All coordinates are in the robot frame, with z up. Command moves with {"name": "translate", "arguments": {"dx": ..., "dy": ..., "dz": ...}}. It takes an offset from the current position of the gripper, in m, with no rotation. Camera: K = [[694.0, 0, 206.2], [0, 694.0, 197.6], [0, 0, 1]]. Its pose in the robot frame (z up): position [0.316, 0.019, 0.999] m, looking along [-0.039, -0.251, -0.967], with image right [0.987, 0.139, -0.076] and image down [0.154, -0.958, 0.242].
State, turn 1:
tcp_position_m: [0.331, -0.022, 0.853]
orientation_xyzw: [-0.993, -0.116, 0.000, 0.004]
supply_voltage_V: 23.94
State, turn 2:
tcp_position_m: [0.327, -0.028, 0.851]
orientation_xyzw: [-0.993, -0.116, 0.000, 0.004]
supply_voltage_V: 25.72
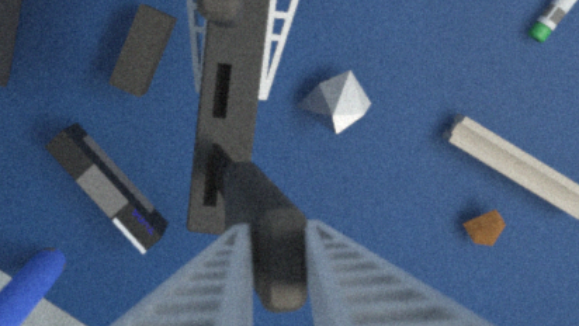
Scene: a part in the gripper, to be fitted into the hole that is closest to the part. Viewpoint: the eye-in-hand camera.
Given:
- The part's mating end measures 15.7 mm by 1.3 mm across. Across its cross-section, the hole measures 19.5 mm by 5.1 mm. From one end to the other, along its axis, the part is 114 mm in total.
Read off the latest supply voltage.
25.72 V
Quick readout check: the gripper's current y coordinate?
-0.028 m
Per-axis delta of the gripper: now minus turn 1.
[-0.004, -0.006, -0.002]
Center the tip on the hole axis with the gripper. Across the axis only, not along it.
{"name": "translate", "arguments": {"dx": 0.000, "dy": -0.007, "dz": 0.000}}
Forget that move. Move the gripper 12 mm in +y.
{"name": "translate", "arguments": {"dx": 0.000, "dy": 0.012, "dz": 0.000}}
